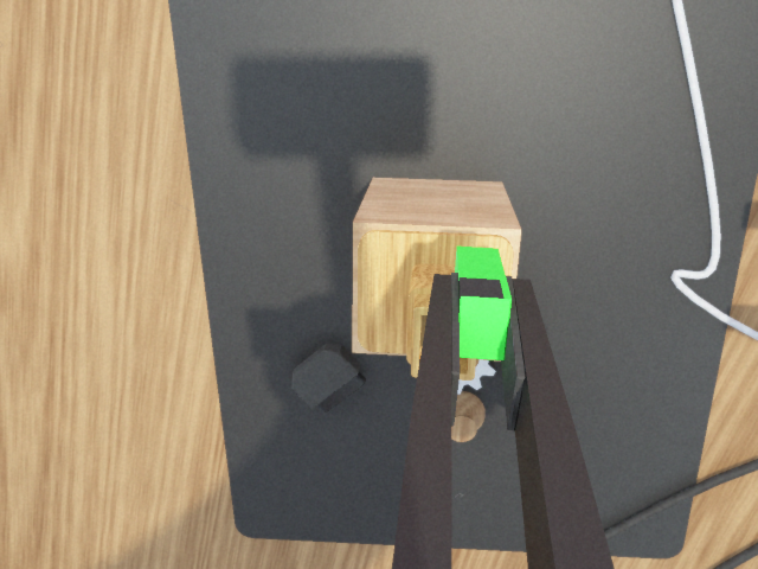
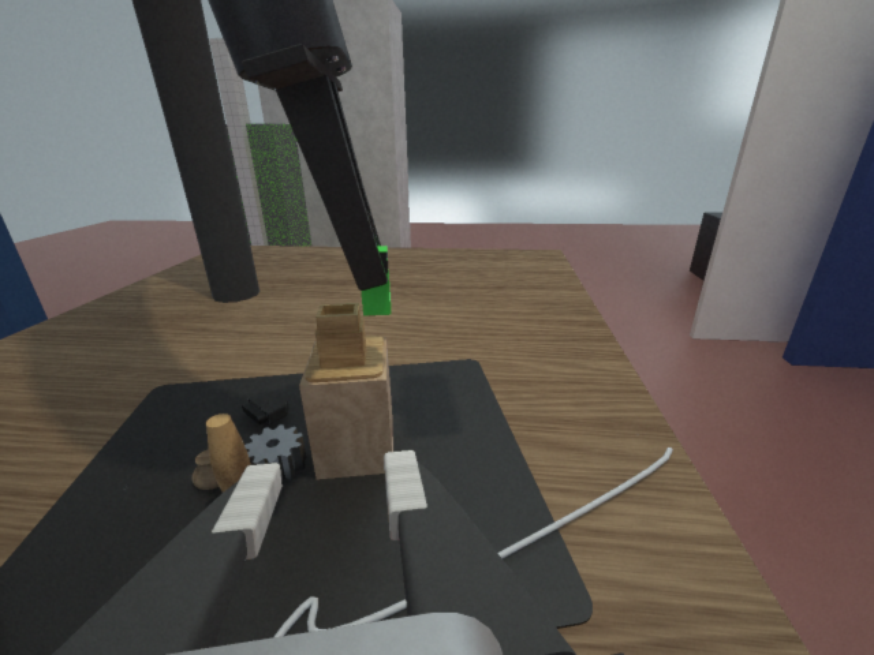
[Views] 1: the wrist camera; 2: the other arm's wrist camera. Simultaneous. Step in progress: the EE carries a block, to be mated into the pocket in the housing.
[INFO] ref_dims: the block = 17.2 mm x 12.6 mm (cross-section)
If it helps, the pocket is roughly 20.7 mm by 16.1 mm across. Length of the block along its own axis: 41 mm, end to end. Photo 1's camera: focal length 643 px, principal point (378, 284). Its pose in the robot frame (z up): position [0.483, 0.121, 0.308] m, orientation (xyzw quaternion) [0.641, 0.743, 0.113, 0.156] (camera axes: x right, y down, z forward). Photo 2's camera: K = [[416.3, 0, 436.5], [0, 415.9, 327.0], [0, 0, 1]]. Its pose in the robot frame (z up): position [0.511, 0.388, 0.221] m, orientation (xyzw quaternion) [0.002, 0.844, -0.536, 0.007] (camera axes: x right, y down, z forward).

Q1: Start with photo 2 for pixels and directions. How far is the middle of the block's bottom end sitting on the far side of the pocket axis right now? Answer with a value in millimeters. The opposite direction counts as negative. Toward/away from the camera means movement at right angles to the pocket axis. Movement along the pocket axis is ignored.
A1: -11
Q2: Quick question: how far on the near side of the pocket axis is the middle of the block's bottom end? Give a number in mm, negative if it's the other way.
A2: 11
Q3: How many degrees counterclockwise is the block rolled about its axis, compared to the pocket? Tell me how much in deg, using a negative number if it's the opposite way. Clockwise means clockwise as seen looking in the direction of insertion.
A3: -1
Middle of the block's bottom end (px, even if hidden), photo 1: (474, 273)
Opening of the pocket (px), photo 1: (444, 345)
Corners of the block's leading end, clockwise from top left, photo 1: (457, 246), (496, 249), (491, 298), (453, 296)
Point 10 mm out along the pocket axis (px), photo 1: (444, 359)
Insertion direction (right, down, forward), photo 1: [0.09, -0.37, 0.93]
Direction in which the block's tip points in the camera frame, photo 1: [0.09, -0.37, 0.93]
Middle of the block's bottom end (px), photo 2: (377, 311)
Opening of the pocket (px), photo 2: (338, 309)
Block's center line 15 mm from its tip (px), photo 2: (375, 289)
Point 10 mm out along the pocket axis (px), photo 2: (336, 294)
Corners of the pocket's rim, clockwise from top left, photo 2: (323, 305), (355, 303), (353, 313), (320, 315)
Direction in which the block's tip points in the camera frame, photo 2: [0.01, 0.91, 0.42]
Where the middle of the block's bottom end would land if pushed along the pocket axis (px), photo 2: (377, 312)
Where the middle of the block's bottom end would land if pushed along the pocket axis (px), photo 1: (474, 272)
